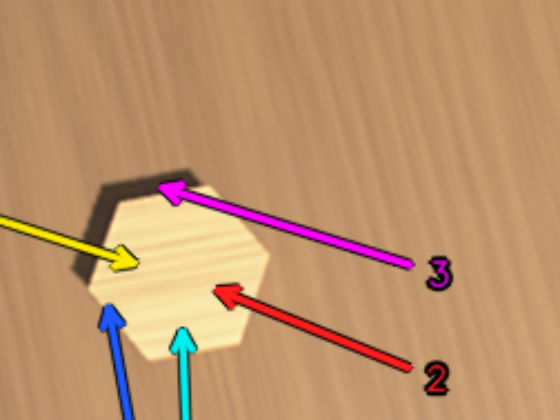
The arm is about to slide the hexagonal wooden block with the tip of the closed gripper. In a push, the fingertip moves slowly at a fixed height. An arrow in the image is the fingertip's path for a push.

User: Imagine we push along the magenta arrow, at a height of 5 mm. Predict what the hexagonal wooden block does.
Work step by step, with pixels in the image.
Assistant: The push goes from [409, 264] to [162, 187].
In the image, it goes mostly left.
The center of mass is at [180, 274].
The push's line passes above the center of mass.
Pushing left, above the center of mass, turns it counterclockwise.
Answer: It slides, and turns counterclockwise by about 55° (seen from above).
